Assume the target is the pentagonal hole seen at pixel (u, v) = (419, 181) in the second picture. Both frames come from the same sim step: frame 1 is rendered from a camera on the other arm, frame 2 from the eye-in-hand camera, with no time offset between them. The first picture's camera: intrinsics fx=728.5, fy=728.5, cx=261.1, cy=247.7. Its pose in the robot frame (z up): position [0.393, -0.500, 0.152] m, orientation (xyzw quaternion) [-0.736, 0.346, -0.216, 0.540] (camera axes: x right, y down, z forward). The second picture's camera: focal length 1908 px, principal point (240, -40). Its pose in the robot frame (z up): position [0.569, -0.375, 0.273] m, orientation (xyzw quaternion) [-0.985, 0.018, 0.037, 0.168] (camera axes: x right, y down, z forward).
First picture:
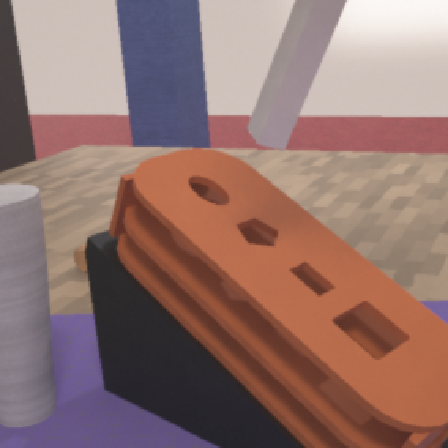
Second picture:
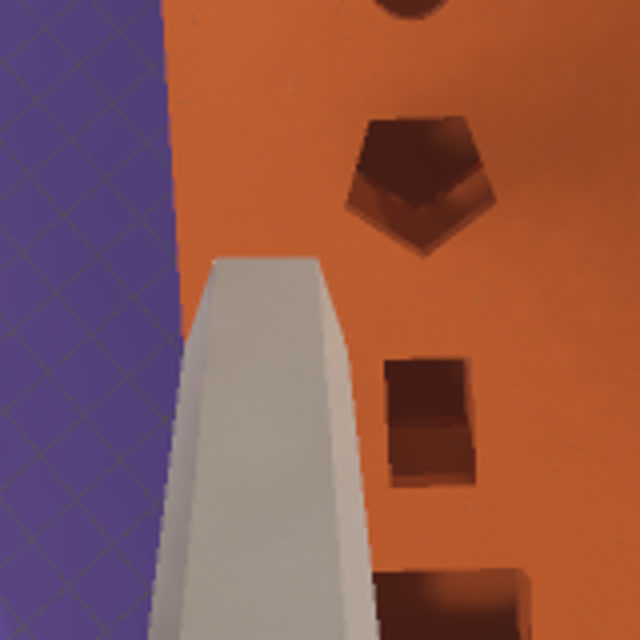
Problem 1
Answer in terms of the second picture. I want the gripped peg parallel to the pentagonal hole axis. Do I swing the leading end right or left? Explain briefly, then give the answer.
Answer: Leading end at (266, 322)
50 mm back along its center line: (263, 618)
If it were straight, that would be at (227, 604)
The difference has a component of 36.1 px right
At about 17.01 px/mm, that's 36.1 / 17.01 = 2.1 mm
Its back end leans asin(2.1 / 50) = 2° that way, so its leading end points left
Final answer: Right

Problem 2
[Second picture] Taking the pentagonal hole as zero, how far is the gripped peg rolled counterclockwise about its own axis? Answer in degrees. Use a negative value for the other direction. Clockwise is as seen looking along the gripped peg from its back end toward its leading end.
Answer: -4

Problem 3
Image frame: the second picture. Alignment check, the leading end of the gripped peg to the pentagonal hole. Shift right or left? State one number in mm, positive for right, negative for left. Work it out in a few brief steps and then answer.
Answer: Leading end at (266, 322), pentagonal hole at (419, 181)
Gap along the axis ≈ 42.7 mm
Pushed straight in, it lands at (284, 190)
Its miss has a component of 135.5 px left
Scale that way ≈ 9.41 px/mm
Offset = 135.5 / 9.41 = 14.4 mm
Final answer: 14.4

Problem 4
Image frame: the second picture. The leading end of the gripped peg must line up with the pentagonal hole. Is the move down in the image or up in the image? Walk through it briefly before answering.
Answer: Leading end at (266, 322), pentagonal hole at (419, 181)
Gap along the axis ≈ 42.7 mm
Pushed straight in, it lands at (284, 190)
Its miss has a component of 11.0 px down in the image
Scale that way ≈ 9.14 px/mm
Offset = 11.0 / 9.14 = 1.2 mm
Final answer: Up

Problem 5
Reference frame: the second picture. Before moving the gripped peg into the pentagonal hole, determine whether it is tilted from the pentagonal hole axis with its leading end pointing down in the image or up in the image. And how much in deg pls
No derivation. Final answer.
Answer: 1° up

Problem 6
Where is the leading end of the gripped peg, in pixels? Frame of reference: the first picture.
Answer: (268, 138)

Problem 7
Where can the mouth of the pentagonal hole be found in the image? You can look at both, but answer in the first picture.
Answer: (258, 232)

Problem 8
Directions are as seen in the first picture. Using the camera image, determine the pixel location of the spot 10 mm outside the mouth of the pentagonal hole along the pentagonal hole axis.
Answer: (266, 210)

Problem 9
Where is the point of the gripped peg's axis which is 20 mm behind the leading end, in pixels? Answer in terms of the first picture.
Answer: (291, 81)

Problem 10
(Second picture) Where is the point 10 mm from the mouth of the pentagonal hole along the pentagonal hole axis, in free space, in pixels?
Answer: (423, 207)

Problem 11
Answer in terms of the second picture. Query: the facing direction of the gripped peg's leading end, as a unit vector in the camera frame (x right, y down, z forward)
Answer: [0.02, -0.16, 0.99]

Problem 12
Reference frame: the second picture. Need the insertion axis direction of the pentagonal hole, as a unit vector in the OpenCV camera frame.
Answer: [0.06, -0.14, 0.99]

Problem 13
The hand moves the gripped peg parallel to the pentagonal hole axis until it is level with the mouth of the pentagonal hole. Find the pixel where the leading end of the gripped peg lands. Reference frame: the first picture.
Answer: (230, 244)
